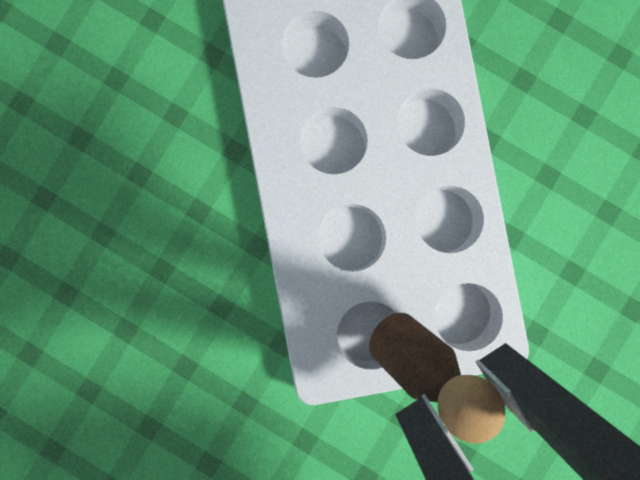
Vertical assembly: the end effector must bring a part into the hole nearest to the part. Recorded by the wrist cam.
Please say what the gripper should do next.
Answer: Swing the part's back end 26 degrees left and 20 degrees up in the image, pivoting on its leading end. Shift the part 6.0 mm left. Then guide it straight in.
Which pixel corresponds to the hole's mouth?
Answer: (370, 335)
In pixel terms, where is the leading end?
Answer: (392, 337)
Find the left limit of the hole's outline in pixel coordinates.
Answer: (336, 335)
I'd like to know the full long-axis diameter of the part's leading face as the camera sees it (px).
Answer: 53 px
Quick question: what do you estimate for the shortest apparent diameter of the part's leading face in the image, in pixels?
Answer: 37 px
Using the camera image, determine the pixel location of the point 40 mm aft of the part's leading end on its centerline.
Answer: (492, 428)
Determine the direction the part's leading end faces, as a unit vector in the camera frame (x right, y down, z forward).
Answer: [-0.43, -0.33, 0.84]
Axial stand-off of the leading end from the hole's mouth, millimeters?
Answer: Unclear when looking along the axis: probably 0 to 11 mm. A side view would settle it.
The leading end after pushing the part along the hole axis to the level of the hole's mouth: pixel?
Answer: (390, 334)
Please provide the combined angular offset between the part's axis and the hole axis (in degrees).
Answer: 33 degrees
